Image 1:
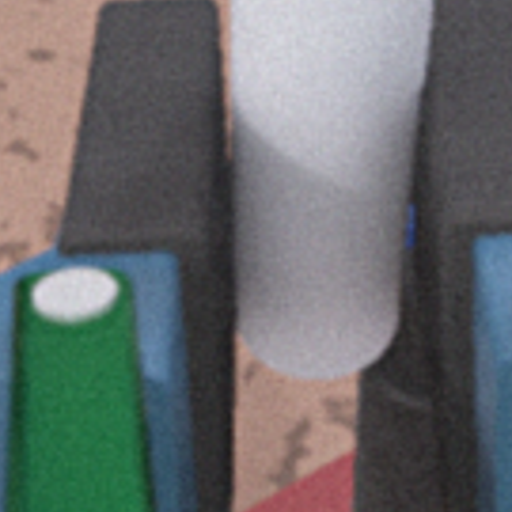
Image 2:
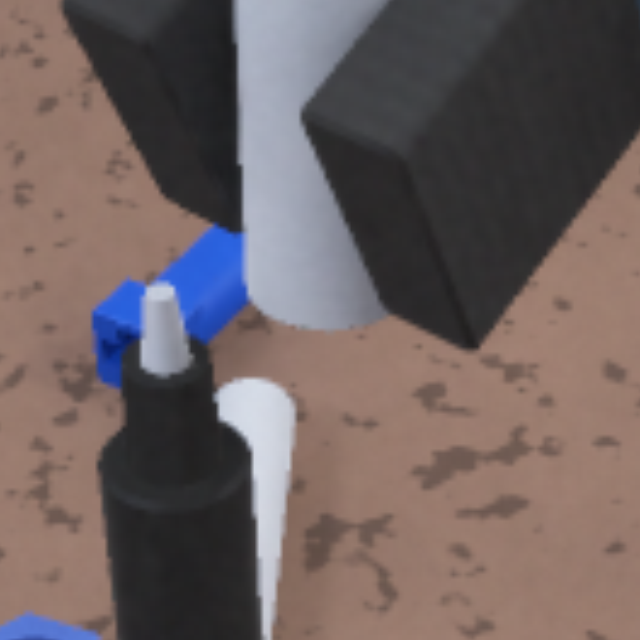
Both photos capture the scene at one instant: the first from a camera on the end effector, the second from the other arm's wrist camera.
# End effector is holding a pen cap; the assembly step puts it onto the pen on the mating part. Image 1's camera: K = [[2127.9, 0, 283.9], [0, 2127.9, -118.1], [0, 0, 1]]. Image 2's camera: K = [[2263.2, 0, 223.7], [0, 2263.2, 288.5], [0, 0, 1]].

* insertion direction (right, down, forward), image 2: [0.05, 0.81, 0.59]
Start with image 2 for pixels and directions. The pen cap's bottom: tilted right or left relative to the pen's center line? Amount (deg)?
left, 1°
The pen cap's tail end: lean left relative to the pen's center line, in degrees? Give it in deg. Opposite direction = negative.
-1
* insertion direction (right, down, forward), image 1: [0.00, 0.71, 0.71]
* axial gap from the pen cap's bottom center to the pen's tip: 0.8 mm
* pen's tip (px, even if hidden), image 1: (444, 226)
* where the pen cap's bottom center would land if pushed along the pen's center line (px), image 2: (330, 293)
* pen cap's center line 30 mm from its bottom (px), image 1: (327, 73)
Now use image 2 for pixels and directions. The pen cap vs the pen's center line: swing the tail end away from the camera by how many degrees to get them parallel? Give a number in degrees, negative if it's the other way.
-2
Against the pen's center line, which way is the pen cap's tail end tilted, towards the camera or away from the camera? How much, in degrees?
away, 2°
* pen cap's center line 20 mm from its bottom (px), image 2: (326, 59)
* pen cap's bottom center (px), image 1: (315, 307)
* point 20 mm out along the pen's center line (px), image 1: (458, 68)
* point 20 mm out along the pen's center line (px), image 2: (140, 74)
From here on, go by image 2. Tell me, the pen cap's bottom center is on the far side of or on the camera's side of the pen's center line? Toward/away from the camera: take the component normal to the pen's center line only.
camera's side
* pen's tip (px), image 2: (159, 291)
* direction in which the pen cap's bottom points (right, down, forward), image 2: [0.04, 0.83, 0.56]
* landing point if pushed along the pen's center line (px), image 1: (315, 313)
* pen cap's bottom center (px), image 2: (329, 285)
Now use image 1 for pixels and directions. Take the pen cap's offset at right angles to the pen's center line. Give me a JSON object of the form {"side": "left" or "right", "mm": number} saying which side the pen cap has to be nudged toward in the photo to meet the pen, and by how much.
{"side": "right", "mm": 9.9}
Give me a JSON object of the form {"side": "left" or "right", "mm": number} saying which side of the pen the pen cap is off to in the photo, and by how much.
{"side": "left", "mm": 9.9}
